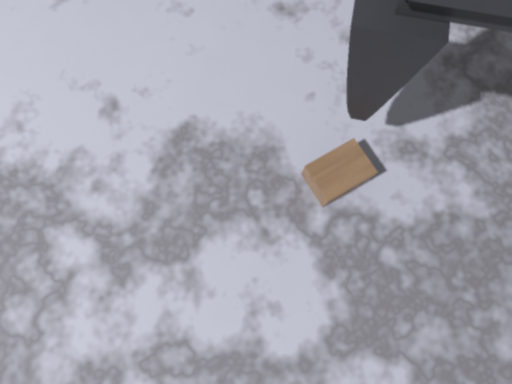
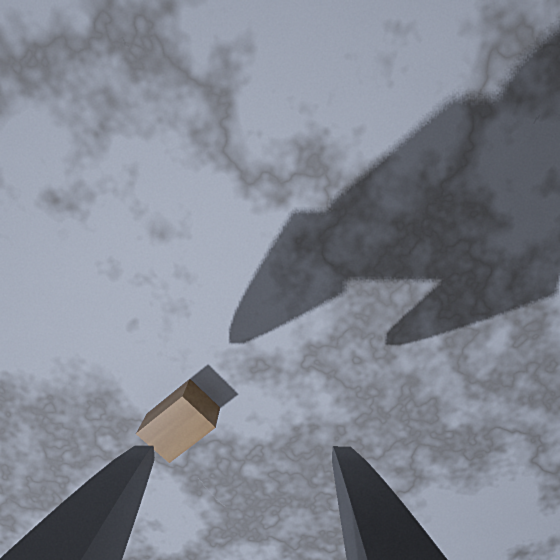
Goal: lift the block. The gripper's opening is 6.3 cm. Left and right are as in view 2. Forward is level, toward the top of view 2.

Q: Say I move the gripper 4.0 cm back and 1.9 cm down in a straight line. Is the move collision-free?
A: Yes
